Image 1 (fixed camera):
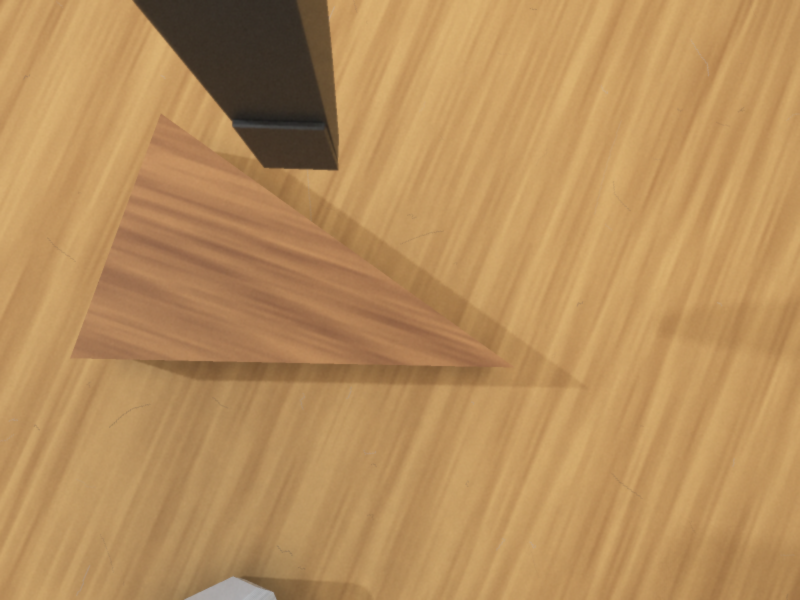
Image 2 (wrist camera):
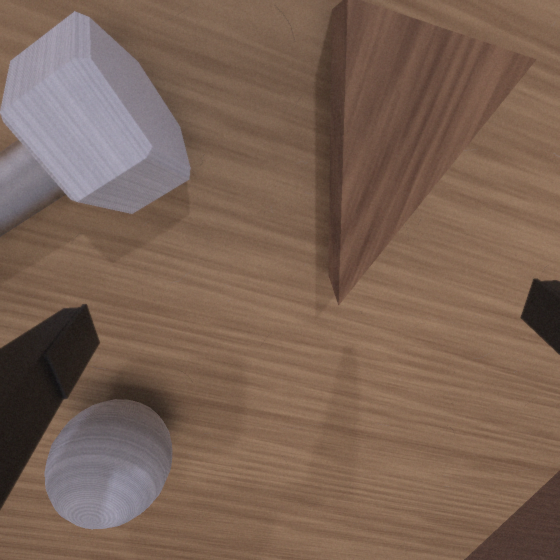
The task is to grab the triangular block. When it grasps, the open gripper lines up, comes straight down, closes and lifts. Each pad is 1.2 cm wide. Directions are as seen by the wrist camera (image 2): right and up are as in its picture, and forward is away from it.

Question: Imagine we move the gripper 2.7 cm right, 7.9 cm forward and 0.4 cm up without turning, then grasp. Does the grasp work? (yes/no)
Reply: no

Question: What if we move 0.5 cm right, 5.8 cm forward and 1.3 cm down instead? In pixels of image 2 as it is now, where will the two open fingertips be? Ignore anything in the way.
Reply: [177, 340] and [443, 324]

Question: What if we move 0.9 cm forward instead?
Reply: [110, 319] and [504, 296]

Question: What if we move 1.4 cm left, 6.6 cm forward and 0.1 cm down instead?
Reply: [137, 306] and [390, 292]

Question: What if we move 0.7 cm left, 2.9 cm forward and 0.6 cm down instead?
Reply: [117, 330] and [445, 311]

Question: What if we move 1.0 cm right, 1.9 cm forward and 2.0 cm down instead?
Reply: [160, 382] and [517, 360]

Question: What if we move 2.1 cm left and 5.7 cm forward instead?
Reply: [113, 306] and [382, 291]
